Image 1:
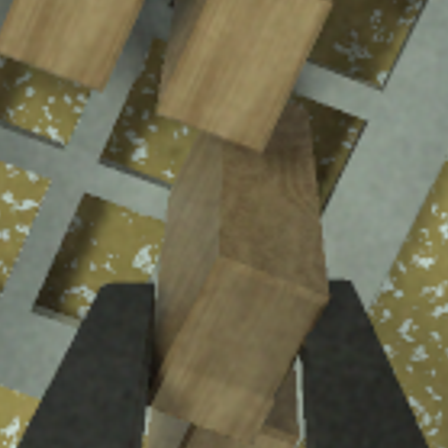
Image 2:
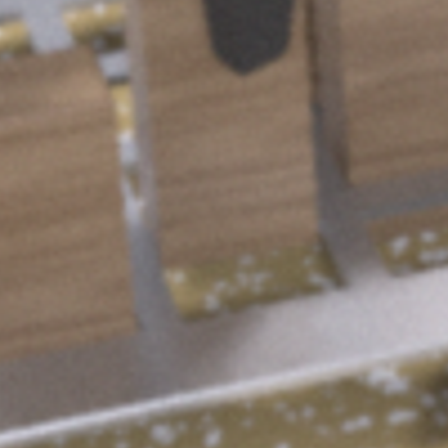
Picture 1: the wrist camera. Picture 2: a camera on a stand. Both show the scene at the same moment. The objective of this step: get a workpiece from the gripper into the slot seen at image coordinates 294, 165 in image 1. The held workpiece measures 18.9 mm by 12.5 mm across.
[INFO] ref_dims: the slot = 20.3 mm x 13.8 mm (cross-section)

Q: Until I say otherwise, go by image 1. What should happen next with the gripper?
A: Shift the workpiece 7.7 mm right and 2.9 mm away from the camera. Then guide it straight in.
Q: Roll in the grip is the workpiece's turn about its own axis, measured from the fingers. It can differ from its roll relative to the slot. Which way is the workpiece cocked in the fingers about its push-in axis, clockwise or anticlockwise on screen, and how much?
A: clockwise, 24°
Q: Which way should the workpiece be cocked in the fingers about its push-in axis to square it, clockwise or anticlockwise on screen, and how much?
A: anticlockwise, 24°
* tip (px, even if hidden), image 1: (238, 149)
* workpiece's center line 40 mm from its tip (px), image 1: (235, 343)
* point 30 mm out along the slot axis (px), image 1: (305, 301)
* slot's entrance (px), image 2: (252, 270)
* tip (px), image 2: (229, 229)
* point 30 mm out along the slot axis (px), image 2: (236, 56)
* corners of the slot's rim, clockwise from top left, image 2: (155, 252), (319, 218), (351, 287), (183, 323)
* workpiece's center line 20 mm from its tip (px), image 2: (218, 89)
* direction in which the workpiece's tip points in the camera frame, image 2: [0.07, 0.91, 0.40]
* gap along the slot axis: 0.2 mm
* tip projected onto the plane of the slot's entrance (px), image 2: (229, 230)
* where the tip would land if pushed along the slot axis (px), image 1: (238, 149)
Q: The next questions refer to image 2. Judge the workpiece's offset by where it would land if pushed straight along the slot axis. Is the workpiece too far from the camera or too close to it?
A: Too far from the camera, by 7.9 mm.
